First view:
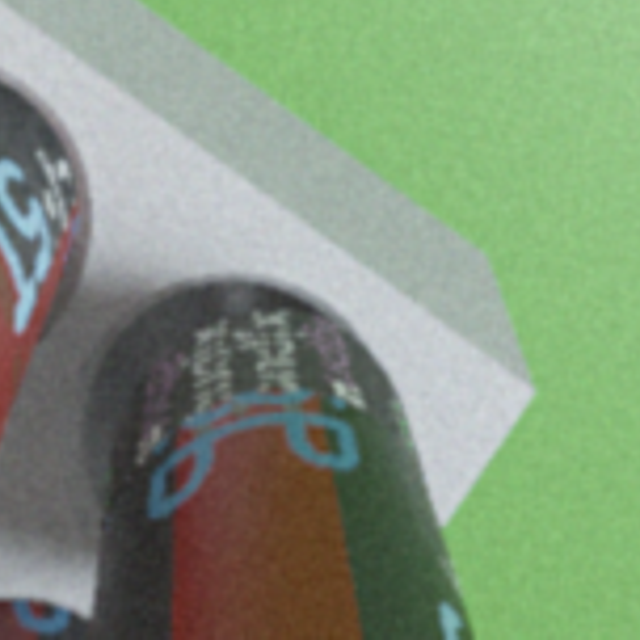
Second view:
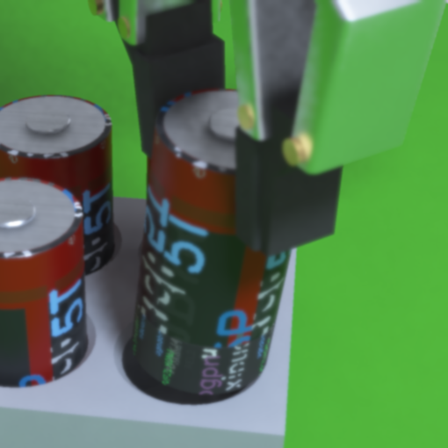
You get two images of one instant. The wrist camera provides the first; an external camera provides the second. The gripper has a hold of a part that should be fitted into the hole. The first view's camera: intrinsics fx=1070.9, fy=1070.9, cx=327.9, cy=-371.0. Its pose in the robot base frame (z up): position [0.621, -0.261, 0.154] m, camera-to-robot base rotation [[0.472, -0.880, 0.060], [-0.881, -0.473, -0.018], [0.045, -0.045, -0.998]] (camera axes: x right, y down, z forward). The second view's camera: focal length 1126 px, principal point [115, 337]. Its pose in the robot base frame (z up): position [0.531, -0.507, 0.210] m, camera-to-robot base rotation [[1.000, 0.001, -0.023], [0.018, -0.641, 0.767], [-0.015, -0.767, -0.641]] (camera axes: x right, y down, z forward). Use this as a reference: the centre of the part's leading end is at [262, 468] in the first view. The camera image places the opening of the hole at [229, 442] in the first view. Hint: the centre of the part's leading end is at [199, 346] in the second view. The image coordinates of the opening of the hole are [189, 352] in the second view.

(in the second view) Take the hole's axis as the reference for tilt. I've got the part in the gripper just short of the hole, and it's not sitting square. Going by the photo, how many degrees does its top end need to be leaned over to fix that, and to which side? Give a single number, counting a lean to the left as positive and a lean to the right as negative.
5°
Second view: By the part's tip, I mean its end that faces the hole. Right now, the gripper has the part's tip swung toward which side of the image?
Left
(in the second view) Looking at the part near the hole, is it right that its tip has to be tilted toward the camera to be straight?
Yes
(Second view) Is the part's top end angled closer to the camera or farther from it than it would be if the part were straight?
It's angled closer to the camera.
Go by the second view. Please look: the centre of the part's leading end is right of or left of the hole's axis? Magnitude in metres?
right, 0.0024 m
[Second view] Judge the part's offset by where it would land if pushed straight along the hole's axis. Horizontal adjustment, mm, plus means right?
-2.4 mm
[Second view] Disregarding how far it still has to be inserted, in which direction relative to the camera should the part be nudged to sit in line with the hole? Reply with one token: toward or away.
away
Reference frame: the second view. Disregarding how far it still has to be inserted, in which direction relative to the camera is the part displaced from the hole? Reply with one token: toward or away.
toward
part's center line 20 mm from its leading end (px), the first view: [275, 617]
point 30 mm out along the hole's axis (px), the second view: [193, 253]
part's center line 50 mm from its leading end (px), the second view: [228, 173]
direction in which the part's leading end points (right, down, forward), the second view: [-0.07, 0.74, 0.67]
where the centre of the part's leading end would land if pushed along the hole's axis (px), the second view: [199, 361]
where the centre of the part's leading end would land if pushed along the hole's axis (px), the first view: [263, 437]
